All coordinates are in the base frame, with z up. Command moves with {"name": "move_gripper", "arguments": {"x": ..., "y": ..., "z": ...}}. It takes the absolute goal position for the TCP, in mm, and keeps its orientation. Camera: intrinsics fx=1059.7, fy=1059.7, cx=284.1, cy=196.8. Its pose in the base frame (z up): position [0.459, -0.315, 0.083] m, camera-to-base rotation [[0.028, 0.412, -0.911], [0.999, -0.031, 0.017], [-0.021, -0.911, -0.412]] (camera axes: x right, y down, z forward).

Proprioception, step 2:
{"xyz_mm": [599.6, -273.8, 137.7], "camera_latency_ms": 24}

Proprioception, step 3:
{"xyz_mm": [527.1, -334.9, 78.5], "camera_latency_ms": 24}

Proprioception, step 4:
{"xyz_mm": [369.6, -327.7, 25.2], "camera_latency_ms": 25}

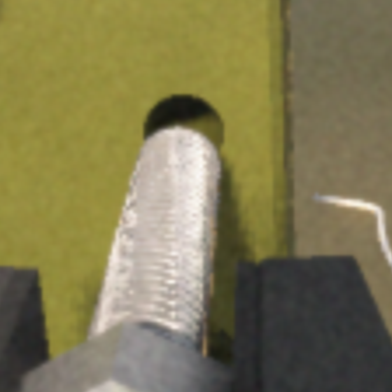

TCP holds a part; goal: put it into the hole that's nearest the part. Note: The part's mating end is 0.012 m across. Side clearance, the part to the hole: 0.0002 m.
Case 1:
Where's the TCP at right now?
[369.6, -327.7, 25.2]

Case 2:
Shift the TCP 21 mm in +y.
{"name": "move_gripper", "arguments": {"x": 369.6, "y": -306.7, "z": 25.2}}

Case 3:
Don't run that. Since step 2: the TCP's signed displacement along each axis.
[-230.0, -53.9, -112.5]
